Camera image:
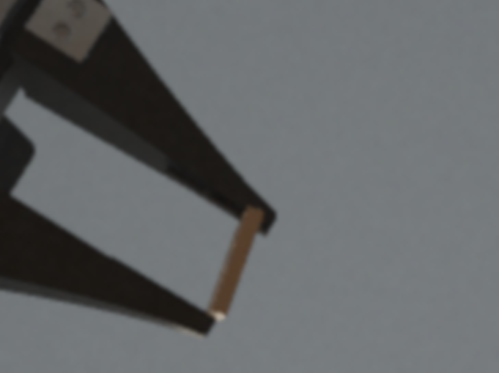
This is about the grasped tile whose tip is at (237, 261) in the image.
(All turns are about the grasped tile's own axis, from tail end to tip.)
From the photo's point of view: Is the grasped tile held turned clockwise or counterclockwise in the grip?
counterclockwise
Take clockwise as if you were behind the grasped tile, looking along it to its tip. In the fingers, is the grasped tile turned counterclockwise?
no
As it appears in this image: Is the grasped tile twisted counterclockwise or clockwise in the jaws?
counterclockwise
